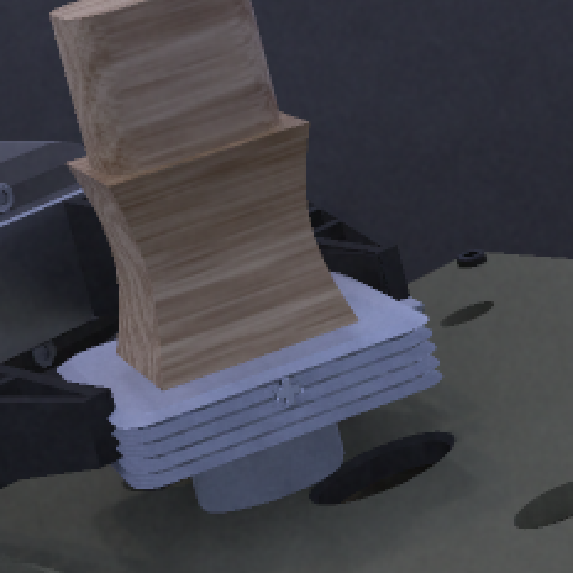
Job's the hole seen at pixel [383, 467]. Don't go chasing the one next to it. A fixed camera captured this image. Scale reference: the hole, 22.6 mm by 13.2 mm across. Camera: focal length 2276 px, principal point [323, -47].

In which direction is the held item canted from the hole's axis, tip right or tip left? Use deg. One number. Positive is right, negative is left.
0
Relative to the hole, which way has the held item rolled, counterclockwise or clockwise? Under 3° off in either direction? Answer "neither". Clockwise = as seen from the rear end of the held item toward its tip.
clockwise
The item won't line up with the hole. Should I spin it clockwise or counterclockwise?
Spin it 20° counterclockwise.
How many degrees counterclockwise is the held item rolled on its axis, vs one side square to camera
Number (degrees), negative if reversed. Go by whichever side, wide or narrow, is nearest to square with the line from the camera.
14
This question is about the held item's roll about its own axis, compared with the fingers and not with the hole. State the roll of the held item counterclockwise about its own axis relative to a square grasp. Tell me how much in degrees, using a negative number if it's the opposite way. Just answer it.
-22
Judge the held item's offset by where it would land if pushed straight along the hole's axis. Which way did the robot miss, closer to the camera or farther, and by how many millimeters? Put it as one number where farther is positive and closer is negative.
+4.5 mm
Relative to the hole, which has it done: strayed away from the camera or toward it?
away
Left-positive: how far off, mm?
15.4 mm
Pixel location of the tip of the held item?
[273, 484]
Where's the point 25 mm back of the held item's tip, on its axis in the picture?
[230, 316]
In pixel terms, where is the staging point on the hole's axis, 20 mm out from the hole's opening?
[349, 332]
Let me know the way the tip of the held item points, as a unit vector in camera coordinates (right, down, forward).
[0.24, 0.96, 0.13]
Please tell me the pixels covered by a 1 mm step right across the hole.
7.2
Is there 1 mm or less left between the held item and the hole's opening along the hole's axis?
yes
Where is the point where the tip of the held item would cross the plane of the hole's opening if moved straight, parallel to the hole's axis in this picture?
[273, 484]
